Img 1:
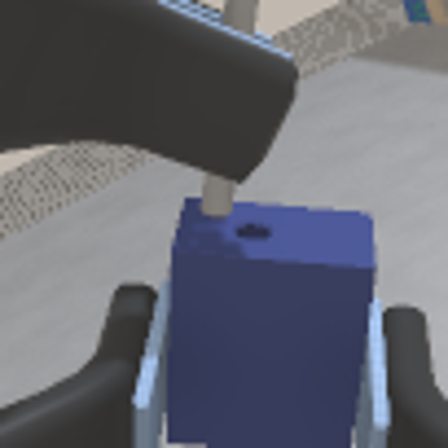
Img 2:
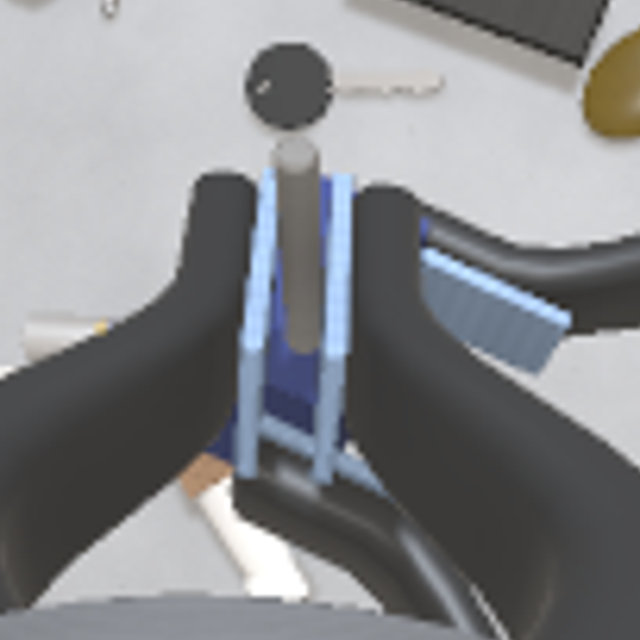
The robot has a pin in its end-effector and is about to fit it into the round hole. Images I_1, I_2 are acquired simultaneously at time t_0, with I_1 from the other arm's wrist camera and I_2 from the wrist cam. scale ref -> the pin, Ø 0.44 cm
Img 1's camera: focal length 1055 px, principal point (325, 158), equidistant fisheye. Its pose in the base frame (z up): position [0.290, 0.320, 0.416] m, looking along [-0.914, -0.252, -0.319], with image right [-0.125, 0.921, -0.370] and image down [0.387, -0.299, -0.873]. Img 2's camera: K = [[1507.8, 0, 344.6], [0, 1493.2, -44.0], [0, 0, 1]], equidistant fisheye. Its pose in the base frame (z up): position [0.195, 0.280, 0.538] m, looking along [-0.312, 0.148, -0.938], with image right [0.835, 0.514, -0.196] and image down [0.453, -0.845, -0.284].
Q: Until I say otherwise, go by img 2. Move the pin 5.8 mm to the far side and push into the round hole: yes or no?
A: No. Tilt the pin's tail end 4° right and 5° to the near side, pivoting on its tip. Then make that move, and slide it straight in.
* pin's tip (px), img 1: (215, 212)
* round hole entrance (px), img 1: (253, 230)
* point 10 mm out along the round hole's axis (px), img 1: (257, 167)
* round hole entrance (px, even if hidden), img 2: (308, 307)
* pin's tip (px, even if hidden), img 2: (305, 339)
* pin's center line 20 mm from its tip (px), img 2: (300, 243)
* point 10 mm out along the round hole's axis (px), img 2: (312, 268)
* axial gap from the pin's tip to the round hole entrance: 3.4 mm
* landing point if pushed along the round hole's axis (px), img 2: (304, 351)
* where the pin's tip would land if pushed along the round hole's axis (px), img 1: (214, 233)
